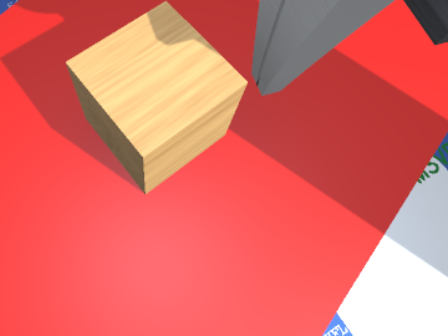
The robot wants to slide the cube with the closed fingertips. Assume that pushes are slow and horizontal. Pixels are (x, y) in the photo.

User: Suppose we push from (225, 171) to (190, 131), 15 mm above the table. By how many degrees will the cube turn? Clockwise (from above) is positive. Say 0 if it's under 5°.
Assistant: -10
